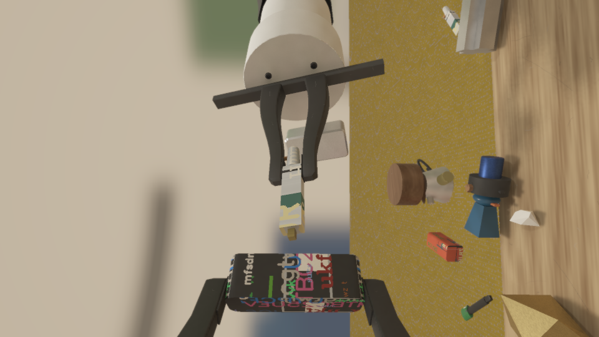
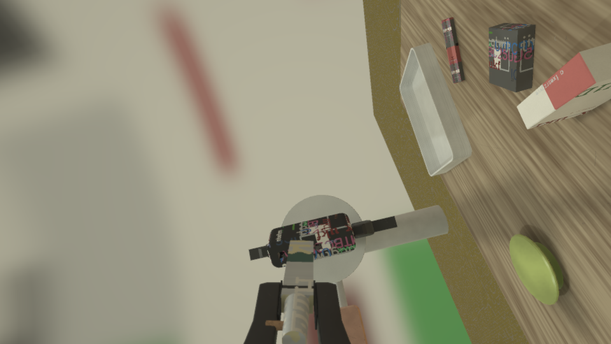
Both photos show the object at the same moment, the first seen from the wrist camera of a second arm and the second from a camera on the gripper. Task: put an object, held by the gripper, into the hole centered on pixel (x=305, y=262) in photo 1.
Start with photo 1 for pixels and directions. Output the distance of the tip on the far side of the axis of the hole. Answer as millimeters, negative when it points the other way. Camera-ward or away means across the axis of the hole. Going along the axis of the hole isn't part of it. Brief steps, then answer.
Photo 1: tip at (291, 238), hole at (305, 262)
Photo 2: tip at (301, 243), hole at (318, 246)
Let g be the gap along the axis, d the offset away from photo 1's camera, and s the offset to the right in photo 1
s ≈ -5.7 mm
In photo 1 it looks 10.7 mm out along the axis: 0.92 g - 0.39 d - 0.01 s = 10.7
In photo 2 it looks -2.2 mm out along the axis: 0.52 g - 0.84 d - 0.13 s = -2.2
Solving: g = 17.7 mm, d = 14.5 mm
Final answer: 14.5
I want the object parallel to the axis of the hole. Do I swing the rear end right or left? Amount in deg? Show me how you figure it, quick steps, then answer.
Tip at (291, 238)
50 mm back along its center line: (293, 166)
If it were straight, that would be at (293, 159)
The difference has a component of 0.2 px left
At about 1.71 px/mm, that's 0.2 / 1.71 = 0.1 mm
Its rear end leans asin(0.1 / 50) = 0° that way
Final answer: 0 deg
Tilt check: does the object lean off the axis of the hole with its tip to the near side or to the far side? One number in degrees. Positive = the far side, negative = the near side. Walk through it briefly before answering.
Tip at (291, 238)
50 mm back along its center line: (293, 166)
If it were straight, that would be at (293, 159)
The difference has a component of 5.8 px to the far side
At about 1.13 px/mm, that's 5.8 / 1.13 = 5.1 mm
Its rear end leans asin(5.1 / 50) = 6° that way, so its tip points to the near side
Final answer: -6
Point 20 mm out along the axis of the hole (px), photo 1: (304, 218)
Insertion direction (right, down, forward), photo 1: [0.00, 0.76, -0.65]
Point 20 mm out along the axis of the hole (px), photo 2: (320, 268)
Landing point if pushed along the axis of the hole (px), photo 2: (302, 226)
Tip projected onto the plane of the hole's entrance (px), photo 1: (291, 276)
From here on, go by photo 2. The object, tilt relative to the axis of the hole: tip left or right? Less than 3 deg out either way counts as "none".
none
